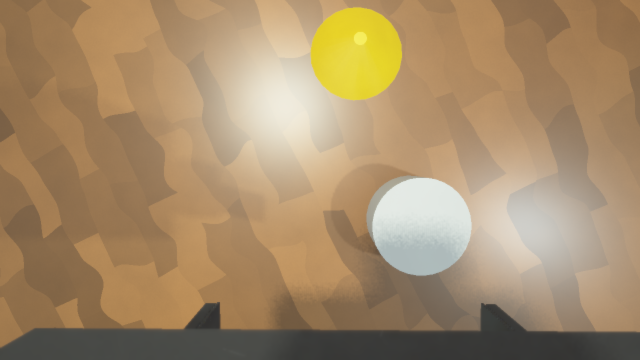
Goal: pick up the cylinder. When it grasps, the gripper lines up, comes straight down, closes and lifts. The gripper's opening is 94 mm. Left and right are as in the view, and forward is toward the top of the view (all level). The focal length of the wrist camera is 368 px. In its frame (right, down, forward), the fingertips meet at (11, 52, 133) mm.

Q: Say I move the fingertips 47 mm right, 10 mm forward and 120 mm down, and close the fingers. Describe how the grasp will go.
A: It's held firmly, and lifts cleanly.

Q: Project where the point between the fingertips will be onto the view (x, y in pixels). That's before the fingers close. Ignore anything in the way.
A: (407, 232)
